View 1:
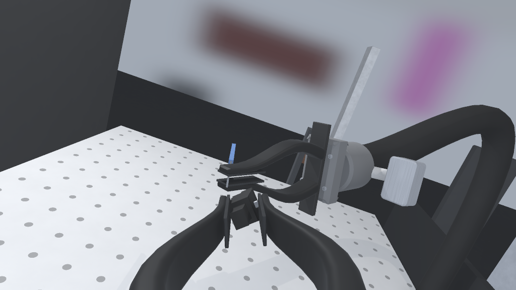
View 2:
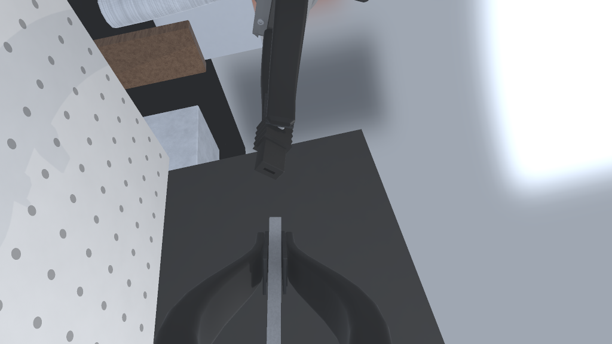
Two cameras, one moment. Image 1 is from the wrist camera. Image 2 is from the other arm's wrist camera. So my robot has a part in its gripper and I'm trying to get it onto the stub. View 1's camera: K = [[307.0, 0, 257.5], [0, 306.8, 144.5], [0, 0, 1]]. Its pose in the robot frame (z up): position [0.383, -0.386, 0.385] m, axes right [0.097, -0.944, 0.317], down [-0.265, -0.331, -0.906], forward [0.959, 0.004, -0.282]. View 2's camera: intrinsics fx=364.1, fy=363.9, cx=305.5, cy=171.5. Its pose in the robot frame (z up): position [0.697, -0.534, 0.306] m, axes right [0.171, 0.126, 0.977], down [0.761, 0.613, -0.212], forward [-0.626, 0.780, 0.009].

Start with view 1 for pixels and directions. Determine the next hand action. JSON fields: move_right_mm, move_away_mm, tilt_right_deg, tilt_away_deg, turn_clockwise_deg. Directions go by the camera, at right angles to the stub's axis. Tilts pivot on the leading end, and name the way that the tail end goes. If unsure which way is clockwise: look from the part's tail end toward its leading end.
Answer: {"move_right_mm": -16.9, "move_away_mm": -4.8, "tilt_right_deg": 9, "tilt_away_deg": 5, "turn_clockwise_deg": 32}
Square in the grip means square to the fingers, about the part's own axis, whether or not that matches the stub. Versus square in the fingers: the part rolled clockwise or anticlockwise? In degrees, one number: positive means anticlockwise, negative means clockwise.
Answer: 21
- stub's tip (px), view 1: (227, 183)
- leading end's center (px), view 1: (250, 198)
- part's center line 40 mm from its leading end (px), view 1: (241, 214)
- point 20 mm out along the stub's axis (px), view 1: (225, 191)
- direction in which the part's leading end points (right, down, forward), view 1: [0.10, -0.07, 0.99]
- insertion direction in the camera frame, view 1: [-0.05, -0.16, 0.99]
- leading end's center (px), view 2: (269, 171)
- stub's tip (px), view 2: (275, 217)
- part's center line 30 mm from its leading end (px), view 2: (274, 131)
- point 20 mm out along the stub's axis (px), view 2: (275, 184)
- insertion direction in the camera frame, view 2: [0.03, 0.84, -0.53]
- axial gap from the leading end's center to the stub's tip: 17.7 mm
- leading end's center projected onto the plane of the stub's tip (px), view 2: (268, 202)
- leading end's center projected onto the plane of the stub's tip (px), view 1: (249, 190)
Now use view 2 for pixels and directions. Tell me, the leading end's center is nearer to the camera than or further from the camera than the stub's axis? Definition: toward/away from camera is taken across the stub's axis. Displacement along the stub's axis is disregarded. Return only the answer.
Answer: nearer
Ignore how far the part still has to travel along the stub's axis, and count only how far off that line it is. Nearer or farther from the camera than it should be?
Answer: nearer
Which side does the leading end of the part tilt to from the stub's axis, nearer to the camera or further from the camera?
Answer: nearer
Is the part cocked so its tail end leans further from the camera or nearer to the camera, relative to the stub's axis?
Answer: further
